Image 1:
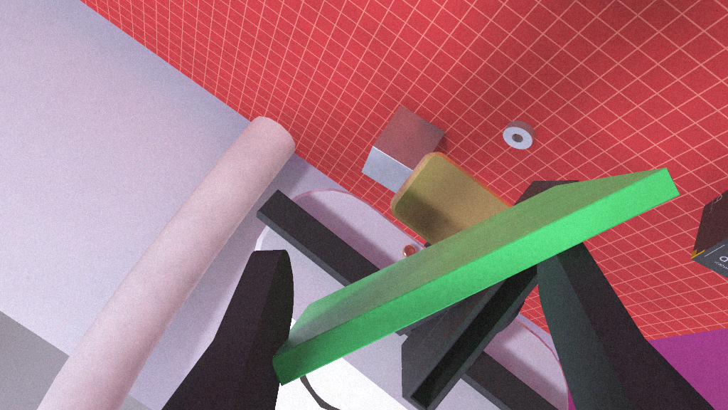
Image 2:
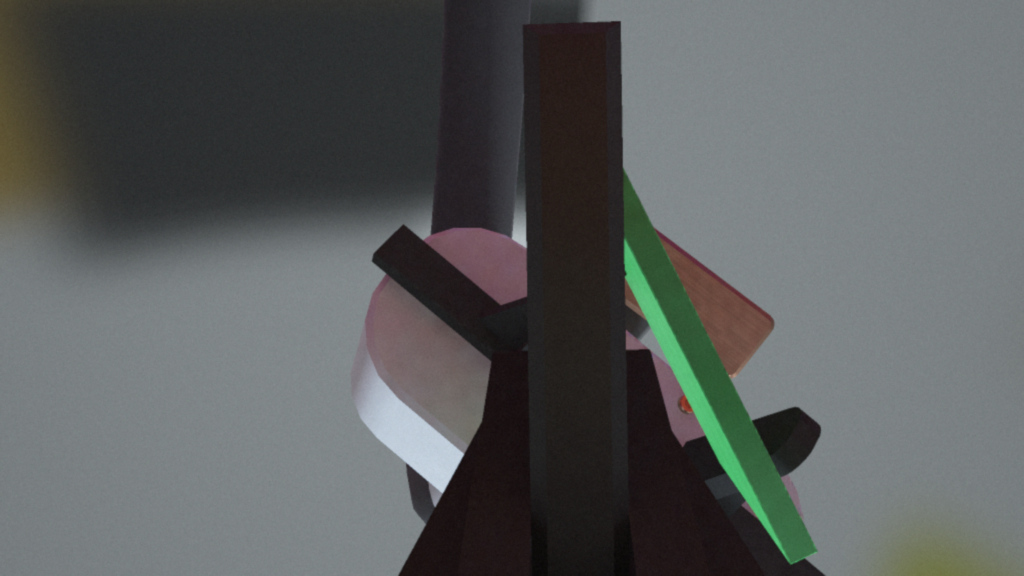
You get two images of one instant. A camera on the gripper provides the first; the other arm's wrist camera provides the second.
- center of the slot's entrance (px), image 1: (502, 301)
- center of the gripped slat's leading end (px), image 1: (435, 253)
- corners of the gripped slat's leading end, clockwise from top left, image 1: (309, 304), (555, 185), (563, 202), (317, 321)
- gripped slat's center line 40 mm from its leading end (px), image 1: (466, 272)
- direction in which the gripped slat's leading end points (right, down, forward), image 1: [0.02, 0.02, 1.00]
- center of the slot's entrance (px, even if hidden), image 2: (568, 368)
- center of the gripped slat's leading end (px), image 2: (707, 366)
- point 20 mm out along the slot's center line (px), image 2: (566, 353)
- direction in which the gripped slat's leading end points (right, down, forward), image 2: [-0.06, 0.08, -0.99]
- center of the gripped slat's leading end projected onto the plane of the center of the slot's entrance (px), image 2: (713, 370)
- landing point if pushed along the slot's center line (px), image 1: (434, 251)
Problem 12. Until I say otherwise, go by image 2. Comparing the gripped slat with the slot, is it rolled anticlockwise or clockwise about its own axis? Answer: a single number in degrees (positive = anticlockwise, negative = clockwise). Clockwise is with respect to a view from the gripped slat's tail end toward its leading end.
-26
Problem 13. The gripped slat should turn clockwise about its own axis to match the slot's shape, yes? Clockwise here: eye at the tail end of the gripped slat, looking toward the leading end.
no
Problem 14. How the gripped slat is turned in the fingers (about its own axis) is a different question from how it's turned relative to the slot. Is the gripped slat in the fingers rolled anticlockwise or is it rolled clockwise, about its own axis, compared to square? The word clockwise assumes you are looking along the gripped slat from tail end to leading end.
anticlockwise
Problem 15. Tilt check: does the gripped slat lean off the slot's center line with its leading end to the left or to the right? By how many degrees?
0°
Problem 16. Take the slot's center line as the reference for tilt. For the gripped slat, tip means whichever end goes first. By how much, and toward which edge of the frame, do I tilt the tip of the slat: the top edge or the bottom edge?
4° toward the top edge
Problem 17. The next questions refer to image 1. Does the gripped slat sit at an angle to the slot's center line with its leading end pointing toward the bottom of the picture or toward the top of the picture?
down
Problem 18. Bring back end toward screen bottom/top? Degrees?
Toward screen bottom, 3°
